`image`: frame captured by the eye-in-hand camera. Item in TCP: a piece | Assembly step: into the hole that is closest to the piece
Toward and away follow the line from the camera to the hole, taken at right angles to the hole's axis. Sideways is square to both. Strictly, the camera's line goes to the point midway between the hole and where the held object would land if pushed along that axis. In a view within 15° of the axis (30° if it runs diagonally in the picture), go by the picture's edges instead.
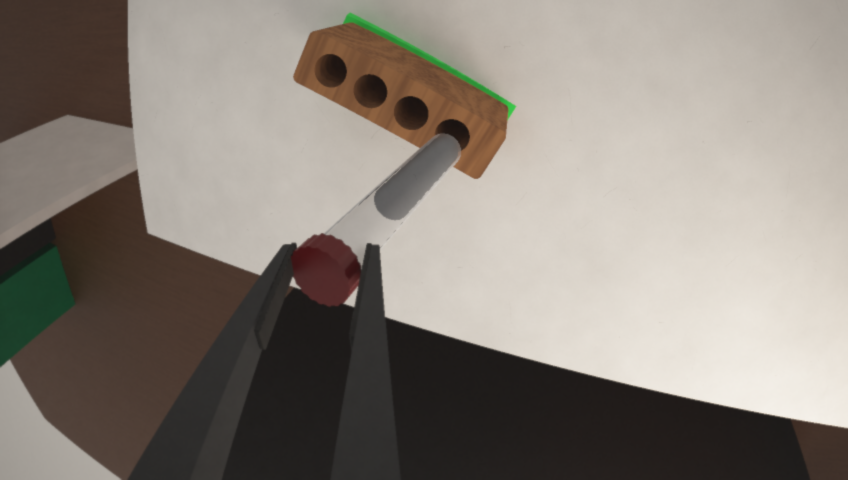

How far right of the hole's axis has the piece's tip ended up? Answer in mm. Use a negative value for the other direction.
-0.4
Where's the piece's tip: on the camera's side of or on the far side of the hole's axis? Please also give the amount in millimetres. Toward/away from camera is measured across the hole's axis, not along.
2.2 mm to the far side
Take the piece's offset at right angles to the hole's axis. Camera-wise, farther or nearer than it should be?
Farther
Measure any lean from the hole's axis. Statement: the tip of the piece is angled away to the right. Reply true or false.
true
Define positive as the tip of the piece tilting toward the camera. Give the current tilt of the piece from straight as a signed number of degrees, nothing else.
4
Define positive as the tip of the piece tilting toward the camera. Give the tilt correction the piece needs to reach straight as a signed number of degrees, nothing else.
-4
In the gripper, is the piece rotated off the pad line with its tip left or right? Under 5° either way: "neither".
right
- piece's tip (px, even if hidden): [445, 149]
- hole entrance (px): [452, 136]
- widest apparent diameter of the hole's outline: 36 px
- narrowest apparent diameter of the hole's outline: 33 px
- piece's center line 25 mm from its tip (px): [427, 167]
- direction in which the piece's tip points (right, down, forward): [0.37, -0.49, 0.79]
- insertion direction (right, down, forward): [0.19, -0.51, 0.84]
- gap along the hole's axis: 16.4 mm
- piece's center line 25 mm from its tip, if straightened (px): [436, 167]
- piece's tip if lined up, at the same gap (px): [447, 146]
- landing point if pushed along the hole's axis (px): [449, 139]
